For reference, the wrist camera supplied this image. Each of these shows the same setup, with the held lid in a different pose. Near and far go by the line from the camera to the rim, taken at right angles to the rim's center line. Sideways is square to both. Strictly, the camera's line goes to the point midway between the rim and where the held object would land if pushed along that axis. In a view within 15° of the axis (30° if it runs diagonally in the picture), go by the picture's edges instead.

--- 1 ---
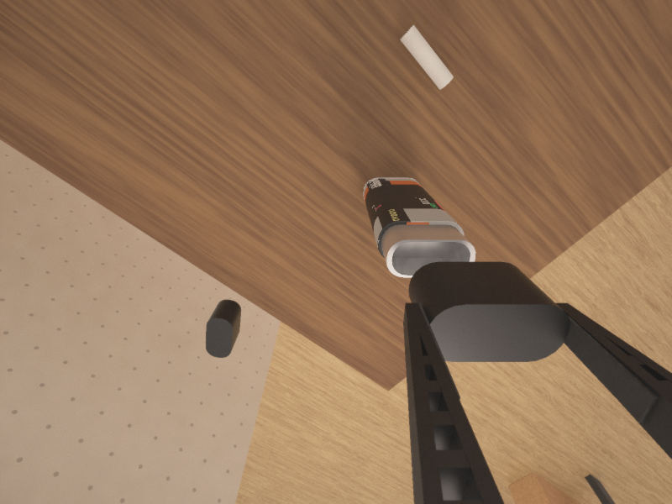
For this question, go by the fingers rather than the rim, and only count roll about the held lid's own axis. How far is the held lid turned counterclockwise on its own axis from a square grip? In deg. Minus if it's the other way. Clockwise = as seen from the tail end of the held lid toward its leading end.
0
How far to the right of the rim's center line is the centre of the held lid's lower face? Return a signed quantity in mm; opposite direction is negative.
6
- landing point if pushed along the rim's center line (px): (445, 258)

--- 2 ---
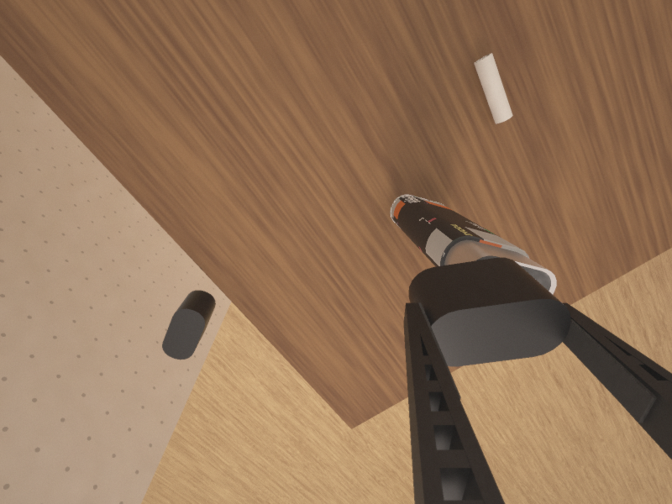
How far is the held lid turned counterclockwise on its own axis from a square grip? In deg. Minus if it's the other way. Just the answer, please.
10
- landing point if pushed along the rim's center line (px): (460, 282)

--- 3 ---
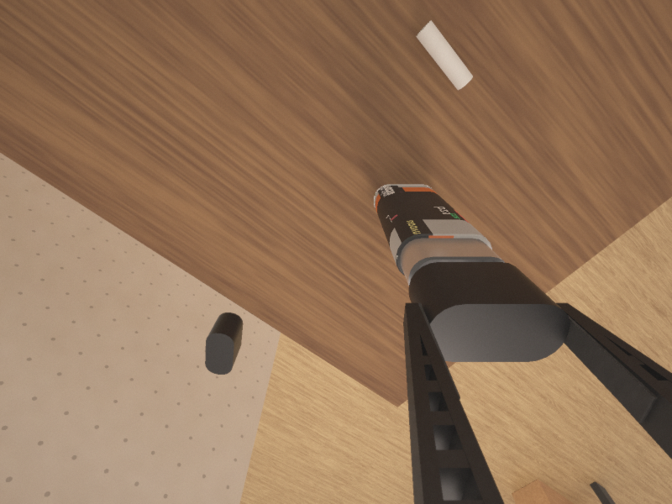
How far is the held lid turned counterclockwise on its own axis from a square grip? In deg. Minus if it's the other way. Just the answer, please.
0
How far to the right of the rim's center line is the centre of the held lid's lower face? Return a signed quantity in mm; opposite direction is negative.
0
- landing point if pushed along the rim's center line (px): (458, 278)

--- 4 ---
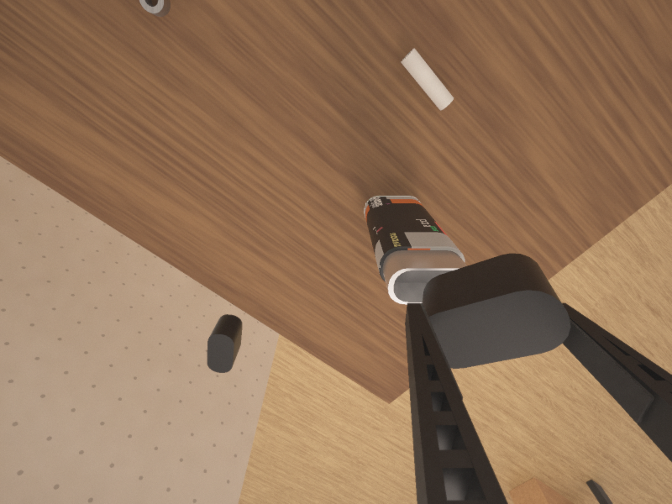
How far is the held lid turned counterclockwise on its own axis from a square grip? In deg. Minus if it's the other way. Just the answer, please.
29
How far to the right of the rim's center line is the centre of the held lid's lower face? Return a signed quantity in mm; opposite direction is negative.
17
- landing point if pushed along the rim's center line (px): (460, 264)

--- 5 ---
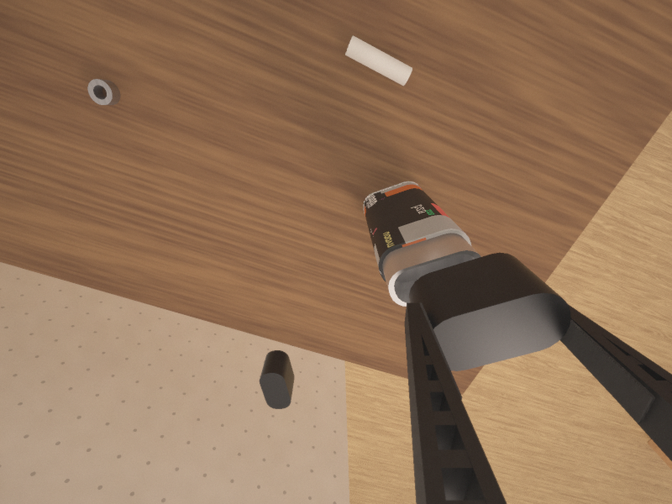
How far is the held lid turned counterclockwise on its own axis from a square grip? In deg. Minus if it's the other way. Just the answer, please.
20
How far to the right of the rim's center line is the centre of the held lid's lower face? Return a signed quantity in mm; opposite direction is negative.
8
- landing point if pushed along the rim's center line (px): (456, 274)
